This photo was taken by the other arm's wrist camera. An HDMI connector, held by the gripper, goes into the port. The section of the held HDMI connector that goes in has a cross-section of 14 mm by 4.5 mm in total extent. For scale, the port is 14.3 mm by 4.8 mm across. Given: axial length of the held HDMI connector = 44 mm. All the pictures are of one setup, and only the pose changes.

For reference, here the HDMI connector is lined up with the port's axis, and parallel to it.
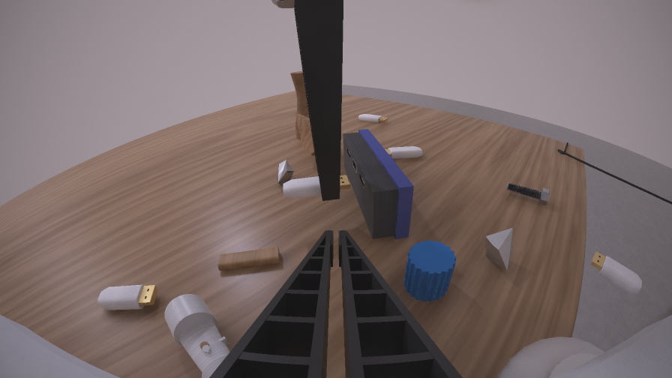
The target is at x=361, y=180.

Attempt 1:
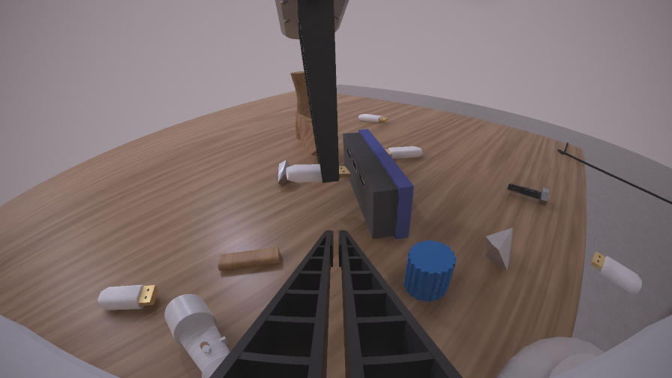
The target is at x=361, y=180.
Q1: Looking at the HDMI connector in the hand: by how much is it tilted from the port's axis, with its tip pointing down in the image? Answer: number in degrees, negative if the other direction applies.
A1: 5.1

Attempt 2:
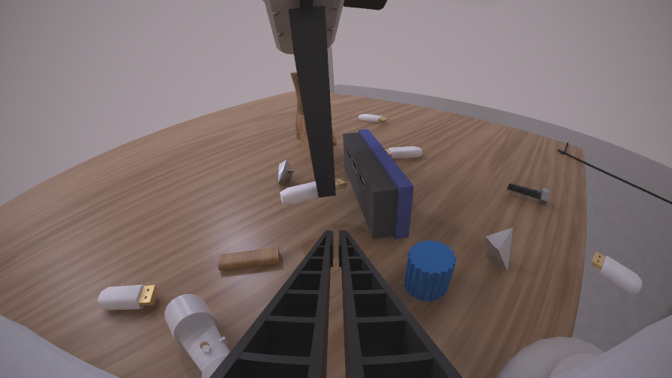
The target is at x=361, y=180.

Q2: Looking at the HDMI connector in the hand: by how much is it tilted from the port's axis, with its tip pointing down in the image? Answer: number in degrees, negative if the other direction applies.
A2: -6.1

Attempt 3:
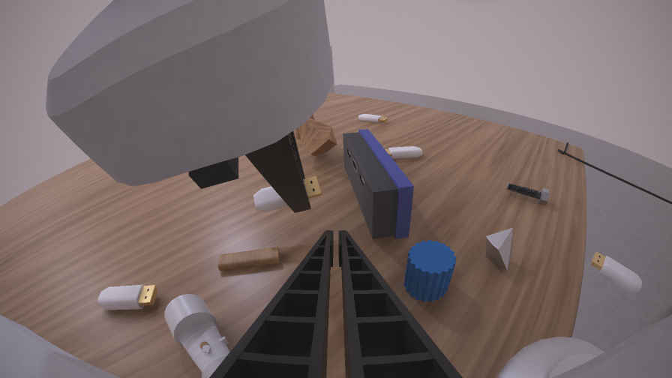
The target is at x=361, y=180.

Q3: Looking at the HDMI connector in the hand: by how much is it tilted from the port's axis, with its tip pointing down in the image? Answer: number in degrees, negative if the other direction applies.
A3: -7.8

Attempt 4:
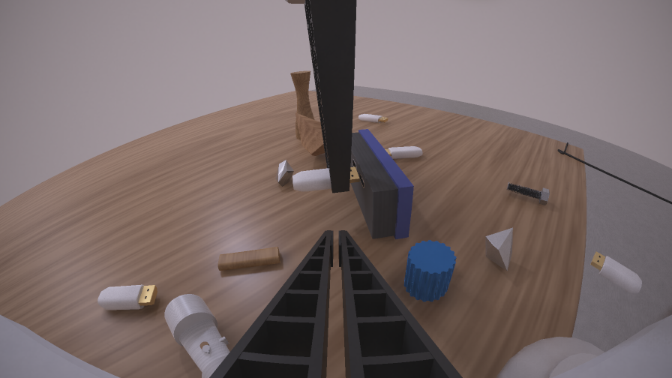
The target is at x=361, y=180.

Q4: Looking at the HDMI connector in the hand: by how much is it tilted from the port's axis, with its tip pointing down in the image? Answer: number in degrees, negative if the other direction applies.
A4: 0.0

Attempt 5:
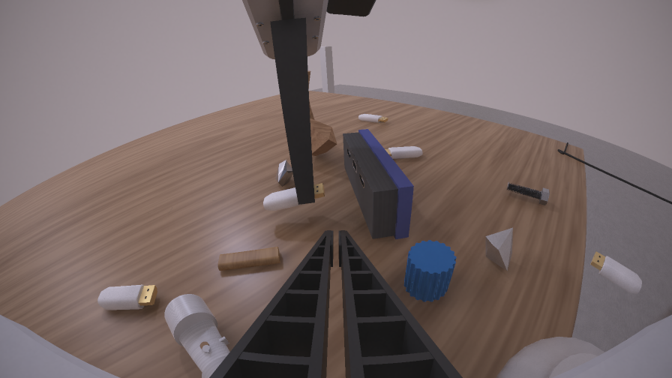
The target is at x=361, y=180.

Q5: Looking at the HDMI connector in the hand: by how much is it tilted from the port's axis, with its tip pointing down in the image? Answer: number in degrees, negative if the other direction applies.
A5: -6.0

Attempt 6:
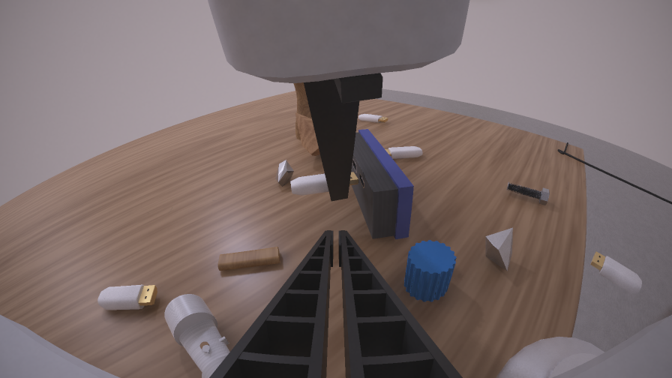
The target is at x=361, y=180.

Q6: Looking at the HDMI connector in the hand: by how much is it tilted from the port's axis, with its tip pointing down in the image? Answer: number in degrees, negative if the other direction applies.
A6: -1.1
